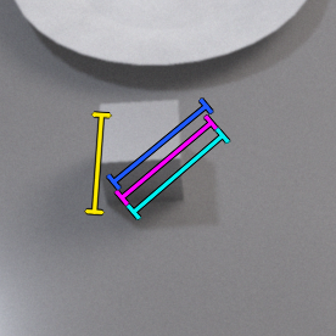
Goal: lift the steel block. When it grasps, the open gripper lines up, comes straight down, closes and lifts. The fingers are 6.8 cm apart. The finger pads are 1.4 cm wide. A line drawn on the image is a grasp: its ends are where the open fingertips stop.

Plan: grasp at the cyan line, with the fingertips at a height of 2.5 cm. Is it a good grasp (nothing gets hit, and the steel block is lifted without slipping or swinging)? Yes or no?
No
